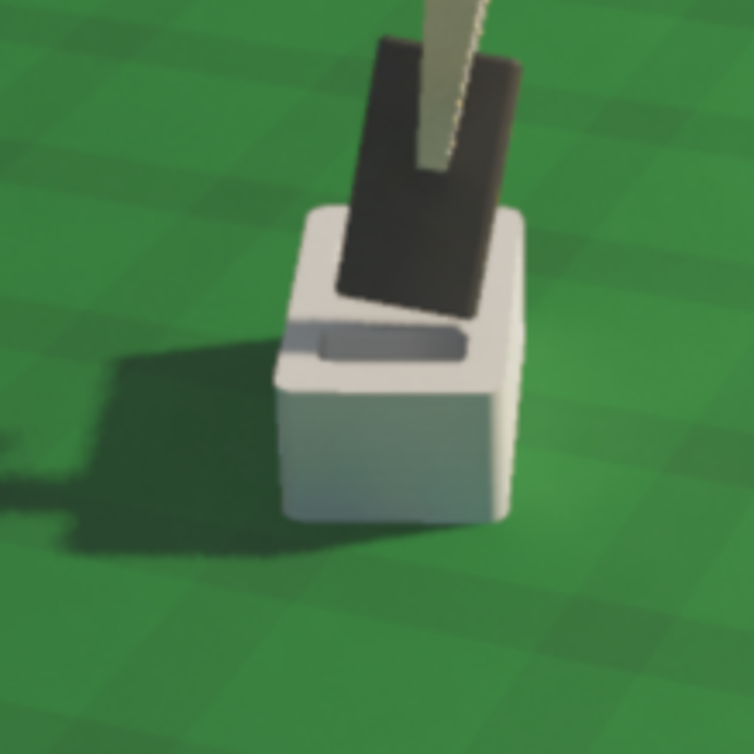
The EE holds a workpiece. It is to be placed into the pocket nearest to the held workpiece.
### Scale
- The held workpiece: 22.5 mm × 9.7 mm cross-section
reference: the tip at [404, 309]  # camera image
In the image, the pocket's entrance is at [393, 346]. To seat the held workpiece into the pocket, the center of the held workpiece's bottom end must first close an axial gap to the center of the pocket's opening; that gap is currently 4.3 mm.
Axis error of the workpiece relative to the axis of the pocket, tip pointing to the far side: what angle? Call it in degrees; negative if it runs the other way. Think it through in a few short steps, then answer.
If it were straight, the workpiece would be seen about 62° from end-on
It's seen about 89° from end-on
Its top leans 89 - 62 = 27° to the far side, so its tip points to the near side
Answer: -27
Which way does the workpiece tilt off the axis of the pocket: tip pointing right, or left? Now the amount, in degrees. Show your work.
Tip at [404, 309]
20 mm back along its center line: [427, 181]
If it were straight, that would be at [401, 193]
The difference has a component of 27.5 px right
At about 6.48 px/mm, that's 27.5 / 6.48 = 4.2 mm
Its top leans asin(4.2 / 20) = 12° that way, so its tip points left
Answer: 12 deg left
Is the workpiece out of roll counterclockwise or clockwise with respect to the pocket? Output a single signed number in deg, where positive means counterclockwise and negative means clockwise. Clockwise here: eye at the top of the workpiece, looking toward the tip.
-3
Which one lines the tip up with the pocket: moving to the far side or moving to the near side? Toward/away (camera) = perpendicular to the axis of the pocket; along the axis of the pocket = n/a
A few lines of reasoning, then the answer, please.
Tip at [404, 309], pocket at [393, 346]
Gap along the axis ≈ 4.3 mm
Pushed straight in, it lands at [405, 333]
Its miss has a component of 12.4 px to the far side
Scale that way ≈ 3.08 px/mm
Offset = 12.4 / 3.08 = 4.0 mm
Answer: near side
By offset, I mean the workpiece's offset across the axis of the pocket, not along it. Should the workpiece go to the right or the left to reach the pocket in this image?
The left
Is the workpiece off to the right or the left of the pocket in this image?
The right
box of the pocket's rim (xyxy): [315, 329, 470, 363]
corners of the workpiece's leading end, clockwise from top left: [337, 297], [342, 296], [471, 320], [468, 321]
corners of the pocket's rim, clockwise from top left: [321, 329], [470, 330], [466, 363], [315, 362]
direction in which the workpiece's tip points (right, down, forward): [-0.18, 0.98, 0.13]
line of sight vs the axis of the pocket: 61 deg
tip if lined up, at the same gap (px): [392, 321]
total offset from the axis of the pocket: 4.5 mm
